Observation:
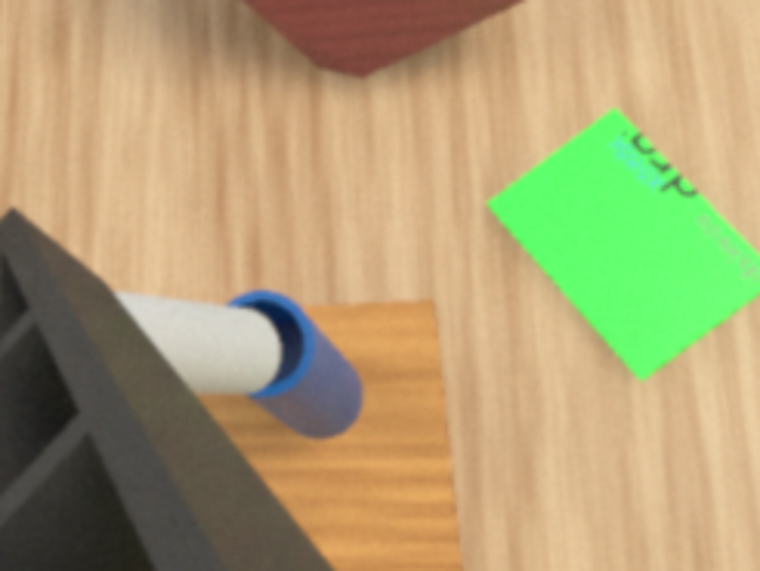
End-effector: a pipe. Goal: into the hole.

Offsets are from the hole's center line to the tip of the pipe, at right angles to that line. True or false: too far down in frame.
True

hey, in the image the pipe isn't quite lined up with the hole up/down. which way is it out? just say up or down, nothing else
down

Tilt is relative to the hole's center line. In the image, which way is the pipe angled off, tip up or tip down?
Tip up

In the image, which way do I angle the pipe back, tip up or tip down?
Tip down

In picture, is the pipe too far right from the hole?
No

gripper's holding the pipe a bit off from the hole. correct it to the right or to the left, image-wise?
to the right

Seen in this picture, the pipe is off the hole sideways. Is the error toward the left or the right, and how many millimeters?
Toward the left, 1 mm

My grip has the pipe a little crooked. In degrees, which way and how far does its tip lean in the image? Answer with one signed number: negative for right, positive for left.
-12.7°

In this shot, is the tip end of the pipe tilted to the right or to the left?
It's tilted to the right.
